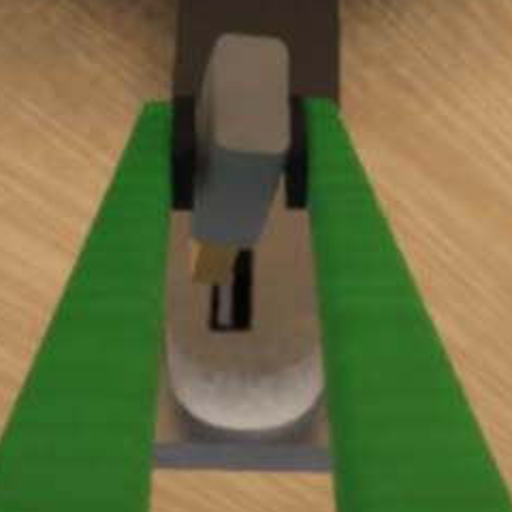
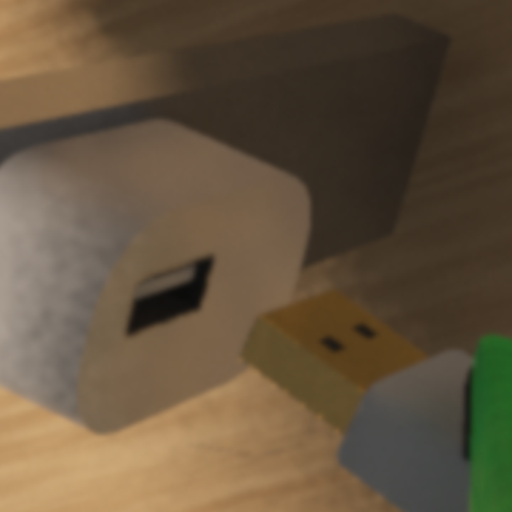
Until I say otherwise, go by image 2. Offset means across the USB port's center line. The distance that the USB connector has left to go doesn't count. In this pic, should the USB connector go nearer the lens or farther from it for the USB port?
Farther

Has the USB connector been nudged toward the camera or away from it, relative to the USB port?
Toward it

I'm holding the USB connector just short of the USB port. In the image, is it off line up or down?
up

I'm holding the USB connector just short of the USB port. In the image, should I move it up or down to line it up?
down

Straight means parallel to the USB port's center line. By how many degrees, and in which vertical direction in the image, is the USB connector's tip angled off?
10° up

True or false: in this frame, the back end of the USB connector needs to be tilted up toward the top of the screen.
True
